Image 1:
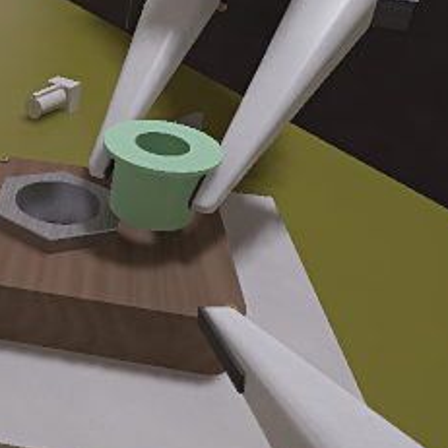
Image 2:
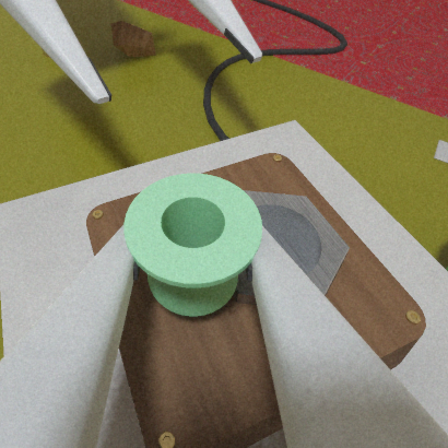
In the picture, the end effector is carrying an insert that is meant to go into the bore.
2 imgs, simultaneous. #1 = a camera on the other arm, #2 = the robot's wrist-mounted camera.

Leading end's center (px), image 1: (150, 207)
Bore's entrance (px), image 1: (58, 201)
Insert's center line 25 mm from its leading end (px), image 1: (161, 147)
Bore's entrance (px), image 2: (276, 239)
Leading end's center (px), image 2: (192, 272)
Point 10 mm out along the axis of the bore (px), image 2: (279, 222)
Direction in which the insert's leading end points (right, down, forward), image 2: [0.01, 0.80, 0.60]
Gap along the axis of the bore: 2.0 mm
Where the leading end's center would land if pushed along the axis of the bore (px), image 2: (192, 275)
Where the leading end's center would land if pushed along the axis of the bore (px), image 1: (149, 212)
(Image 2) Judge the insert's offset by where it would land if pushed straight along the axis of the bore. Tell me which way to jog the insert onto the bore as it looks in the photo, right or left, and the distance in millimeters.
Right, 27.5 millimeters
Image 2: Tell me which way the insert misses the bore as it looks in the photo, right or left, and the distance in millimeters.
Left, 27.5 millimeters
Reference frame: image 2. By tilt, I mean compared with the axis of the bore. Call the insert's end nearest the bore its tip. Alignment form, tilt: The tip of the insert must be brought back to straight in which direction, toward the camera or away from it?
The tip must be brought back 1.8° away from the camera.
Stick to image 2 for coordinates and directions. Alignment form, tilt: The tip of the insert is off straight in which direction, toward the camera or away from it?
The tip is off straight by 1.8° toward the camera.
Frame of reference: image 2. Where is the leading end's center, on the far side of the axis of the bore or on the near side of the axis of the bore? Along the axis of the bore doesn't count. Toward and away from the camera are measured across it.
Near side
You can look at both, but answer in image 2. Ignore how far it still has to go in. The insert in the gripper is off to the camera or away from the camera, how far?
To the camera, 20.5 mm.
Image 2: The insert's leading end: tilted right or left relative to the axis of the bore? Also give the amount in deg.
Right, 0.4°
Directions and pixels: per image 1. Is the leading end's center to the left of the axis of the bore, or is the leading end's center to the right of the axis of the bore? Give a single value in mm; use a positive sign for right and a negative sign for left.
+34.2
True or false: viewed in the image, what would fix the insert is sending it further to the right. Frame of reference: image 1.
False
